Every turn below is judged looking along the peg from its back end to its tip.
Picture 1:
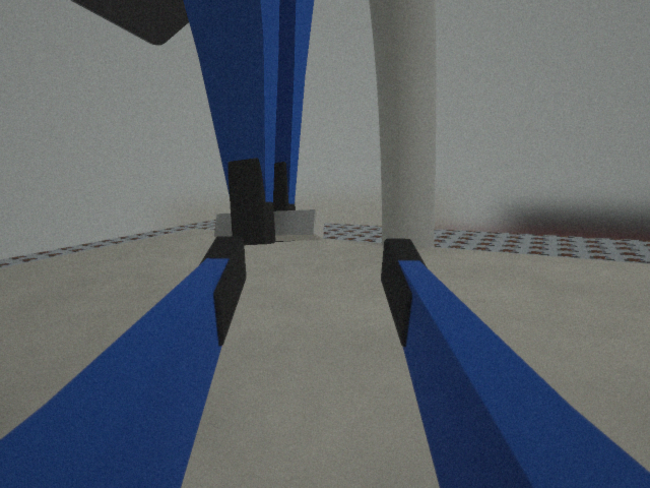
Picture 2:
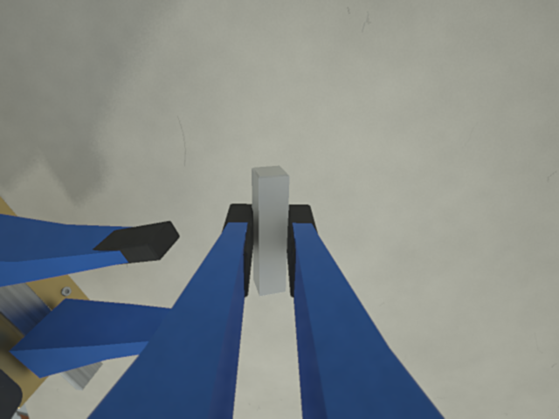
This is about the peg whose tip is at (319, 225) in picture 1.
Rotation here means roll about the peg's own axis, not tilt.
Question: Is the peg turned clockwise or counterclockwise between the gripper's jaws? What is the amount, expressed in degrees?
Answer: 15.6° counterclockwise
